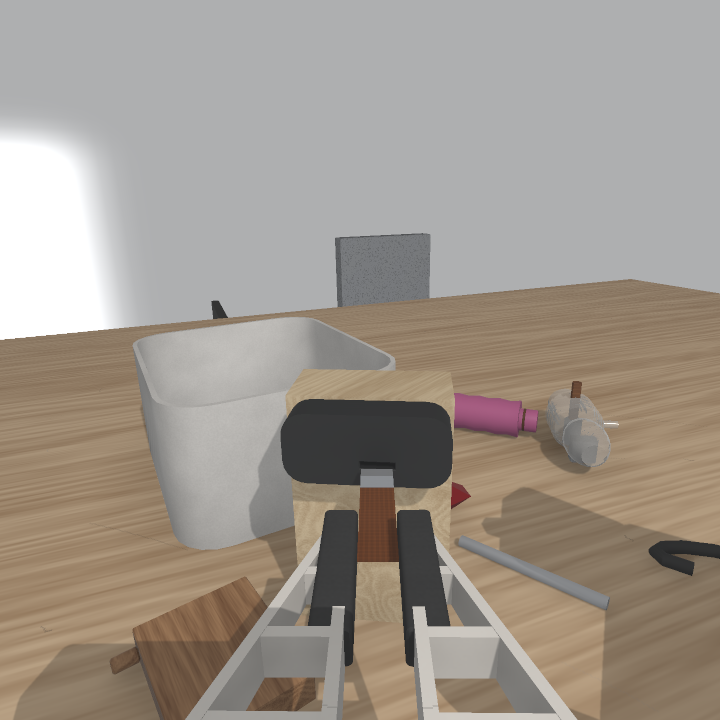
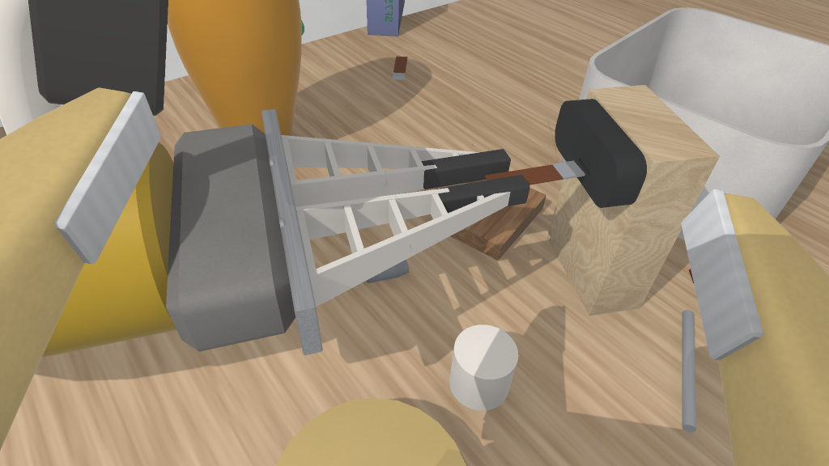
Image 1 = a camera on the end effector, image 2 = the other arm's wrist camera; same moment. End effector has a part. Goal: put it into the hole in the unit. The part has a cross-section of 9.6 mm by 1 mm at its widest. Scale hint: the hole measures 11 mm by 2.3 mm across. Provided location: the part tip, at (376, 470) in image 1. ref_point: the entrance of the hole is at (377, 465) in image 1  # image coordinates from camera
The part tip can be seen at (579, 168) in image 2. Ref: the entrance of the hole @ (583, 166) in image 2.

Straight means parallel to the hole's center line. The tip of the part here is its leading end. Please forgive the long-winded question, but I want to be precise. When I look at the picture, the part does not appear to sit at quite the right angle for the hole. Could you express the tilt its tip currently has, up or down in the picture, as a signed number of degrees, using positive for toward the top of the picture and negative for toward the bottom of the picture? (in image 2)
+3°
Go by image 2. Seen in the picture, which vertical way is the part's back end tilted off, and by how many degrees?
Down, 3°
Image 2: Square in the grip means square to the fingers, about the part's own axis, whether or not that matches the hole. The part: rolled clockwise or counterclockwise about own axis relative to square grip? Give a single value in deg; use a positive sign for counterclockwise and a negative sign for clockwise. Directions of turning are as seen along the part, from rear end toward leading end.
0
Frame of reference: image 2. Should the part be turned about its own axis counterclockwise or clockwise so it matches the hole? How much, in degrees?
0°
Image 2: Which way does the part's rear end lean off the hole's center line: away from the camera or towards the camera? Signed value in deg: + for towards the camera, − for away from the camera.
4
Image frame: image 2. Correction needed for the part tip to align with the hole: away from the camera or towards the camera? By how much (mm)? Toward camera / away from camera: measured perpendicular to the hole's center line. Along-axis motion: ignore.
0.3 mm towards
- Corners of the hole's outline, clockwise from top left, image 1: (359, 461), (395, 463), (395, 470), (359, 468)
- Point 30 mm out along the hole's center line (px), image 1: (367, 526)
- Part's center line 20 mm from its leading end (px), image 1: (377, 509)
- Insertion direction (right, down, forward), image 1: [0.12, -0.31, 0.94]
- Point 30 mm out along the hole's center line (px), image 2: (514, 173)
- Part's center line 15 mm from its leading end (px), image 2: (546, 173)
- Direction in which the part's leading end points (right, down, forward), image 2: [0.96, -0.18, 0.23]
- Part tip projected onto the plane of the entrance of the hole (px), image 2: (583, 167)
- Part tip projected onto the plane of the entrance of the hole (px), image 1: (377, 467)
